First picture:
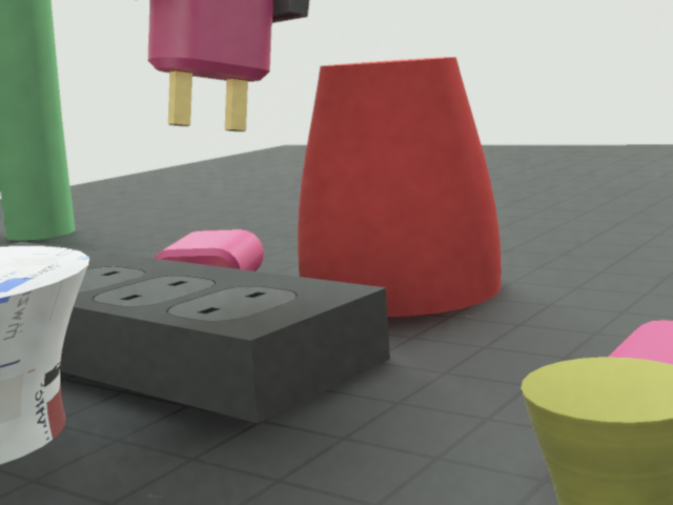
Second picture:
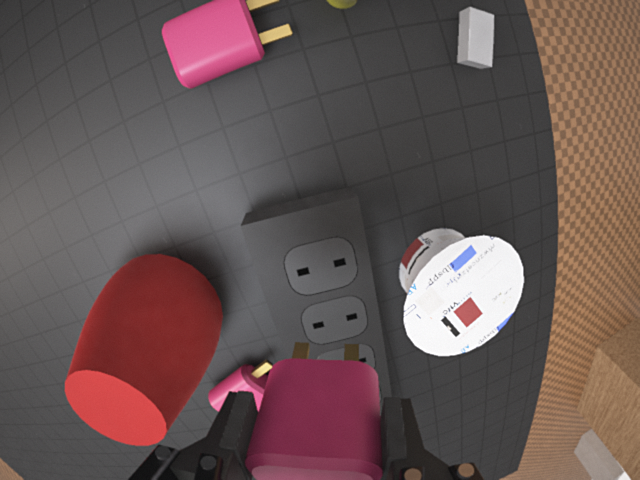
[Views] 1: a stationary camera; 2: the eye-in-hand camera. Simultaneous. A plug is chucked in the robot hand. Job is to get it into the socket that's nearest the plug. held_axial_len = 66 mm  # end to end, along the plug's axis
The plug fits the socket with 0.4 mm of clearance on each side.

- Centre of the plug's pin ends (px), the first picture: x=207, y=128
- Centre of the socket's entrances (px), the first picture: x=232, y=302
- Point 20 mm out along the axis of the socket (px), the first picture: x=227, y=244
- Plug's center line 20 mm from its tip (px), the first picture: x=210, y=68
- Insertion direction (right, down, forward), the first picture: [0.07, 0.98, 0.20]
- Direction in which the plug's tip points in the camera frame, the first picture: [-0.04, 1.00, 0.05]
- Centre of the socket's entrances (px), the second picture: x=321, y=267
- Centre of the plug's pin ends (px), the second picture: x=326, y=345
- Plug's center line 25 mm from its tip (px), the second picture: x=322, y=387
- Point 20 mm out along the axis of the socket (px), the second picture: x=325, y=283
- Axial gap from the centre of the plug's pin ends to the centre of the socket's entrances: 58 mm
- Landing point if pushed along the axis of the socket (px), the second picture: x=315, y=284
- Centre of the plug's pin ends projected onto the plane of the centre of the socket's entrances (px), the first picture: x=223, y=295
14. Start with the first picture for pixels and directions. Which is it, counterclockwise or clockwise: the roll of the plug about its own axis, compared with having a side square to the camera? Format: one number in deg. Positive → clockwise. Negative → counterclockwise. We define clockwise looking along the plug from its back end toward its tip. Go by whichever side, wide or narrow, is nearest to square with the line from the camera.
-32
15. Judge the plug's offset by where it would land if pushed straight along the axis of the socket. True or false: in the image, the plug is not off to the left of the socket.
False
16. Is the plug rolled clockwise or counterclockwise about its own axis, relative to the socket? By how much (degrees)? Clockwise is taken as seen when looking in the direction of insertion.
11° clockwise
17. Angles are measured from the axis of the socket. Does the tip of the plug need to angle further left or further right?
Further right
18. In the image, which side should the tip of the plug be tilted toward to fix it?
Right
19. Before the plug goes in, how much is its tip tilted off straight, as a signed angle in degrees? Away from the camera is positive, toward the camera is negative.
-8°
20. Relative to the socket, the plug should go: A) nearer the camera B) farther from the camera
A
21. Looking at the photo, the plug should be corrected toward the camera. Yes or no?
Yes
